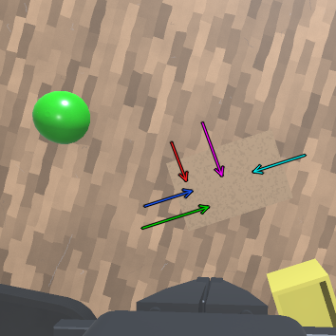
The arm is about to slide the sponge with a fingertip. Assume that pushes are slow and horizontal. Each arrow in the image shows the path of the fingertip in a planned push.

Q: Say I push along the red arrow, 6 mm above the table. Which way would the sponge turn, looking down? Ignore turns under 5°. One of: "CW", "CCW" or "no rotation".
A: CCW
